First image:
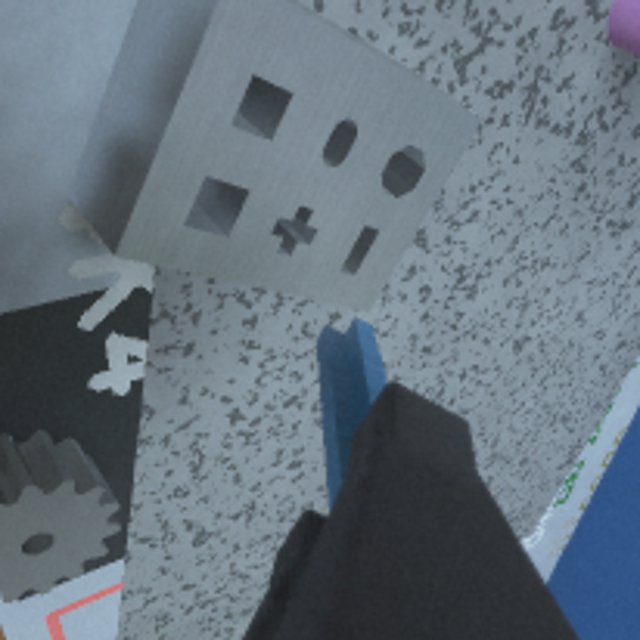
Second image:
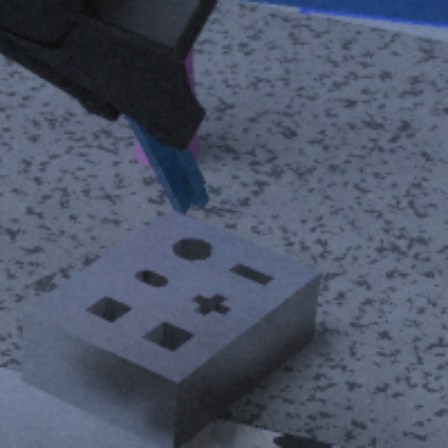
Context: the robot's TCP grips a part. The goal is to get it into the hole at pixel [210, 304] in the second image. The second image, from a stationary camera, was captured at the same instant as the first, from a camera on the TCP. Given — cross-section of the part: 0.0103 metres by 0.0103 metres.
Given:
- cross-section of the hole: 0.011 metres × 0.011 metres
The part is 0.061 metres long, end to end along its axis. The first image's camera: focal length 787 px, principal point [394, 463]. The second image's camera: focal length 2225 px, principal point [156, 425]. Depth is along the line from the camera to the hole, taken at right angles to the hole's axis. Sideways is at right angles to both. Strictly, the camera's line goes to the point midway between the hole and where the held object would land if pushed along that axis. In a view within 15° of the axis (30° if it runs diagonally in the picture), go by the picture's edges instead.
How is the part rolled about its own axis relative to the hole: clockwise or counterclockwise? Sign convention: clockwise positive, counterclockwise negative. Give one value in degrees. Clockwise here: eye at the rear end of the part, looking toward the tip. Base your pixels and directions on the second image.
0

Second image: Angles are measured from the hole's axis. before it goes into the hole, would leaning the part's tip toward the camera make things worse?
no

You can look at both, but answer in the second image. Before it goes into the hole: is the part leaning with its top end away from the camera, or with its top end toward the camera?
toward

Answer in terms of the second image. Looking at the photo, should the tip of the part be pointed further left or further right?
It should be pointed further left.

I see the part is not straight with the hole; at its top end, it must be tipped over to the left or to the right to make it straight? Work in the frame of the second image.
It must be tipped to the right.

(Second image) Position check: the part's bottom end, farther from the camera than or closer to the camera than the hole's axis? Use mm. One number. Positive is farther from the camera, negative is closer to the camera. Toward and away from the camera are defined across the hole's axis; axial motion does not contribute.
-14.5

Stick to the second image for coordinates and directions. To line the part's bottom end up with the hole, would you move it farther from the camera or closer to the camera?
farther
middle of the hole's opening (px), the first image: [295, 231]
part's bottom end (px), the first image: [348, 346]
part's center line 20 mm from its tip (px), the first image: [357, 406]
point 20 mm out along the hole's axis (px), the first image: [348, 284]
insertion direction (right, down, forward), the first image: [-0.58, -0.66, 0.49]
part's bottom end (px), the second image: [190, 196]
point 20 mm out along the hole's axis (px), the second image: [215, 241]
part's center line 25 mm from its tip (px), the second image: [164, 145]
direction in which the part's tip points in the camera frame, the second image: [0.26, 0.40, 0.88]
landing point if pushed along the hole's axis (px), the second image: [180, 332]
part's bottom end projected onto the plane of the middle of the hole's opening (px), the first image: [228, 219]
